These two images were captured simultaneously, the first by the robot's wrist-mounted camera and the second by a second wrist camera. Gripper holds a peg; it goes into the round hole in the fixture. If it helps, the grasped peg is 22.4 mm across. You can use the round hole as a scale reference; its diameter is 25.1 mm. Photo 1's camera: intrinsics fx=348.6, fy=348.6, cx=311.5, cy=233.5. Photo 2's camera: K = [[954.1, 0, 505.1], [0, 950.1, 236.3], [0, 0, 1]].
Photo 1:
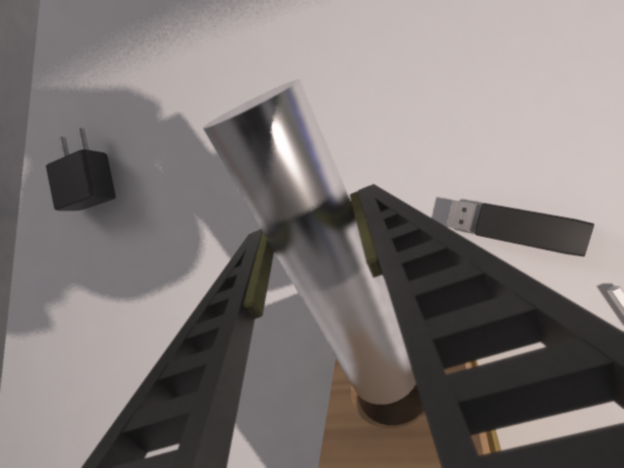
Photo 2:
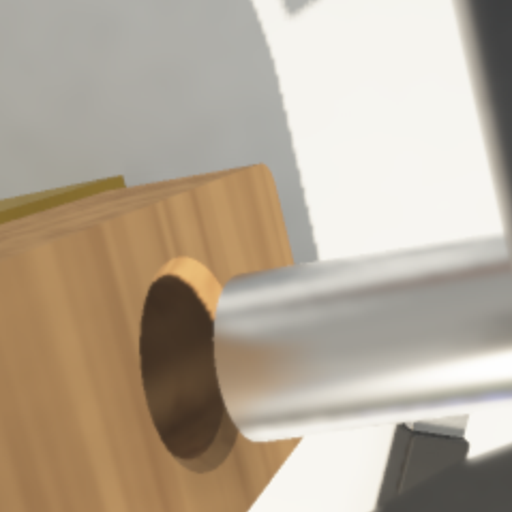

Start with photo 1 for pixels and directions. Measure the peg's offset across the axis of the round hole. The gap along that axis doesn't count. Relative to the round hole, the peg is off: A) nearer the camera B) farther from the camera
A

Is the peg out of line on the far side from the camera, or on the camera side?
On the camera side, 0.7 mm.

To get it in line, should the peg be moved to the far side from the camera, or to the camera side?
To the far side from the camera, 0.7 mm.
